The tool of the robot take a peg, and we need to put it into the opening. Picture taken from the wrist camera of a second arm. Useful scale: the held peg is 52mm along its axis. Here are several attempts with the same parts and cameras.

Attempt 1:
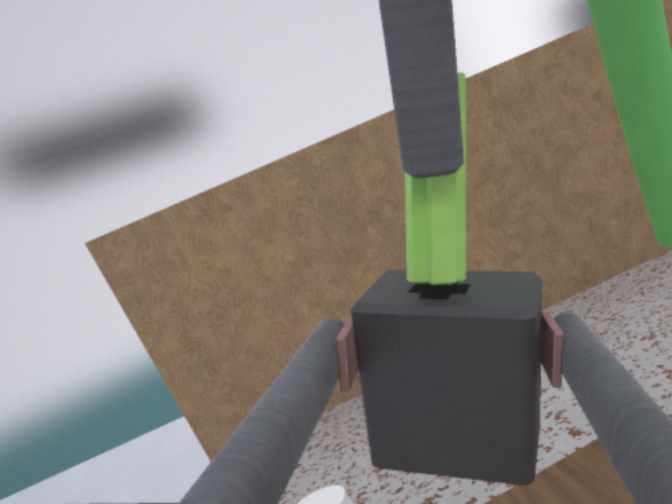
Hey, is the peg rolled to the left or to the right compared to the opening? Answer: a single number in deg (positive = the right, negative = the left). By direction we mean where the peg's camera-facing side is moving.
31

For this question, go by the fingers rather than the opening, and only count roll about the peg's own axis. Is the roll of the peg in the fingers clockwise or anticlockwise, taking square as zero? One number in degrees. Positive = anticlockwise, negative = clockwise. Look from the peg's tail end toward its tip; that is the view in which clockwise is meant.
13

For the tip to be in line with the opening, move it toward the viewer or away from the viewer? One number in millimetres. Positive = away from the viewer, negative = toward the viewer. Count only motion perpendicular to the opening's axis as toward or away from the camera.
3.1

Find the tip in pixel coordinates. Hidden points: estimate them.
(435, 281)

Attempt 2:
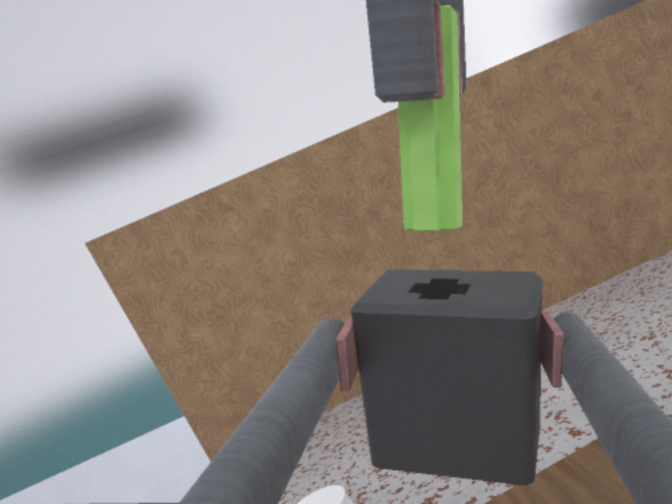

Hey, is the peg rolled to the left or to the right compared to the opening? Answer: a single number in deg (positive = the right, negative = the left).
-2

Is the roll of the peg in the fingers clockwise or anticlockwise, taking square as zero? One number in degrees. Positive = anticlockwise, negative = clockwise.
0

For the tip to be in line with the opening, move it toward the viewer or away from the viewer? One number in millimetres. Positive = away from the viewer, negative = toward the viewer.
-2.2

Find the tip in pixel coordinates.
(433, 229)

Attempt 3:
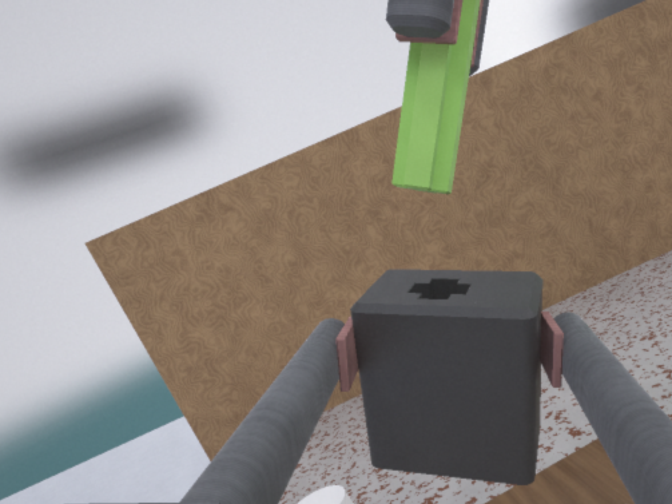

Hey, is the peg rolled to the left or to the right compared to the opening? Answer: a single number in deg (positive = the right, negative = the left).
3

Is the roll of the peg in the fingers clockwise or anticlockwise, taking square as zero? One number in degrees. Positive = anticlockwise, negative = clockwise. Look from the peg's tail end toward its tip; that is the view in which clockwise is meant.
7

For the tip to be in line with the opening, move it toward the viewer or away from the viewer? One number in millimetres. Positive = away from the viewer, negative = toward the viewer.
-0.8

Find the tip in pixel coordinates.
(421, 190)

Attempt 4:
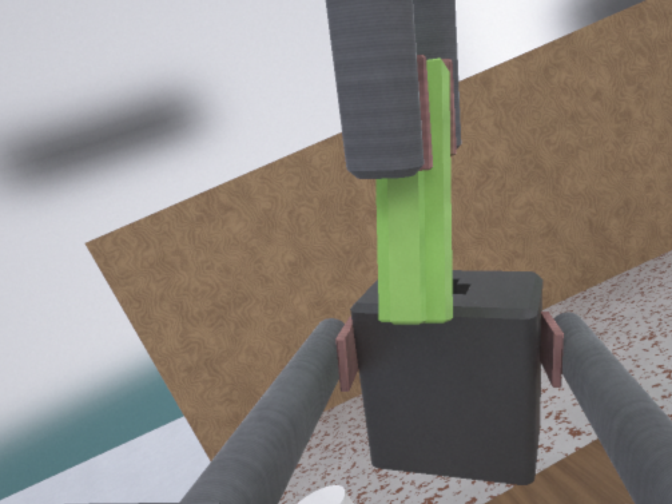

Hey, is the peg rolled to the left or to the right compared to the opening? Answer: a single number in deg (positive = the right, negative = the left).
-1

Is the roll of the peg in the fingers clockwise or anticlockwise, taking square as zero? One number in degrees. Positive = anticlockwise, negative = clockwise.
0

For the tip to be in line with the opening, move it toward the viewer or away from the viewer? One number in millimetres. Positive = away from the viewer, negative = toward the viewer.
33.2

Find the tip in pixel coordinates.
(416, 321)

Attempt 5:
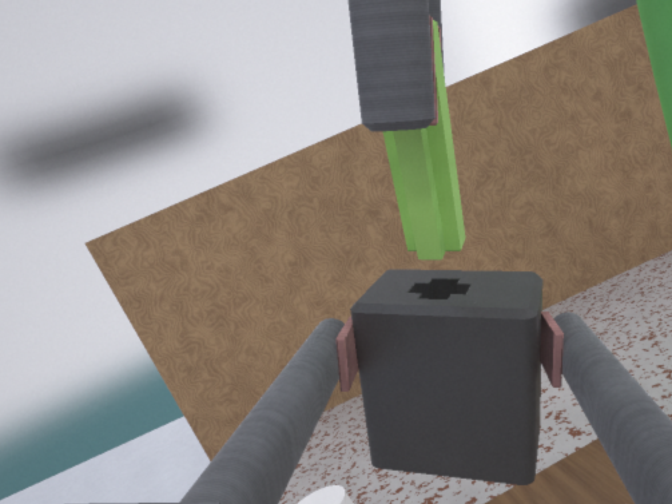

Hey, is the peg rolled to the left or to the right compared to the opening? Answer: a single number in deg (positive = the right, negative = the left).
-2

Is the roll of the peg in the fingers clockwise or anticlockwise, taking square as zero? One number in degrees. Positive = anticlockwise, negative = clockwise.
-11

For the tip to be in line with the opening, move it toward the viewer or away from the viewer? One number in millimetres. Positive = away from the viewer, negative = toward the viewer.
0.1

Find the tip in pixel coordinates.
(437, 246)

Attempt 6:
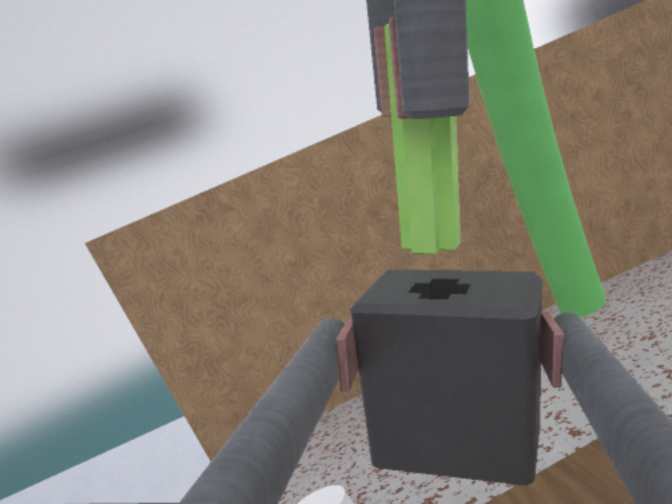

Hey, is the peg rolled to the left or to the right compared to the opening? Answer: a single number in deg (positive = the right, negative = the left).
-1

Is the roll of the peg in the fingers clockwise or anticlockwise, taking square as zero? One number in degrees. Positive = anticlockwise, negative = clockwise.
-32

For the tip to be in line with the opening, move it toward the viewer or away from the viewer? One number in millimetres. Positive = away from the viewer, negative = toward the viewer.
1.0

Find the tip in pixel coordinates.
(431, 247)

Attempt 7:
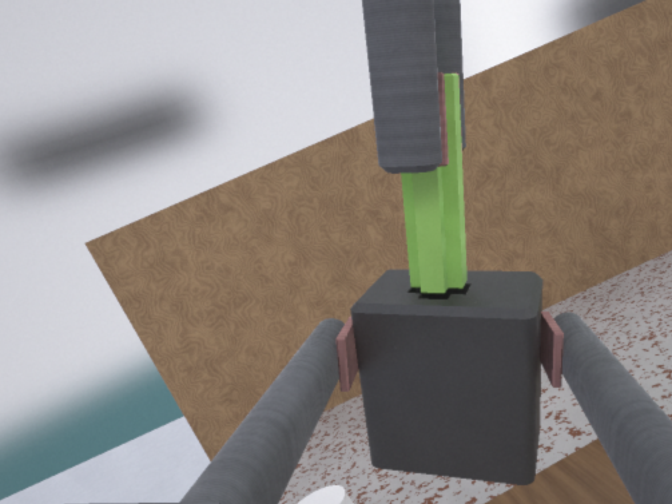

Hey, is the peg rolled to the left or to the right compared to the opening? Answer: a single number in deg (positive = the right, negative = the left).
0

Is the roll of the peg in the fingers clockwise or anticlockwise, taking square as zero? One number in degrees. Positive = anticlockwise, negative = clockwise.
0

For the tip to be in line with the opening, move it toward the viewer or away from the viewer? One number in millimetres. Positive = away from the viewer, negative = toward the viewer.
0.0

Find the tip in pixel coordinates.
(439, 284)

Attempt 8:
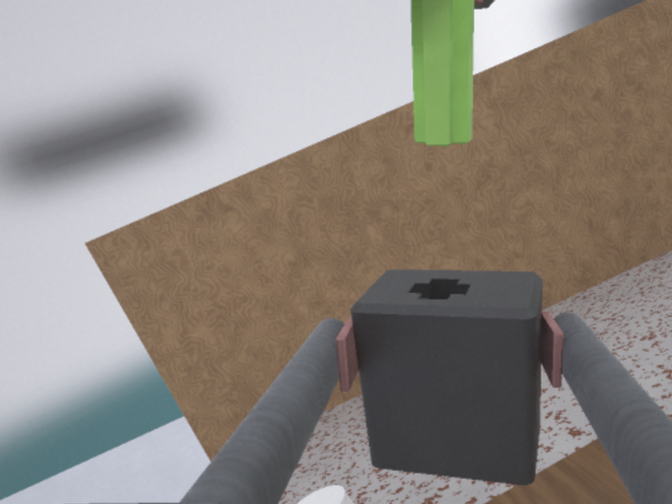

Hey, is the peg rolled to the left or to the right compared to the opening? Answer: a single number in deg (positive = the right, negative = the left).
0

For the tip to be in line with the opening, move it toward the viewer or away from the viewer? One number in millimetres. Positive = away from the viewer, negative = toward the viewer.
-12.5

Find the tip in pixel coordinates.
(443, 142)
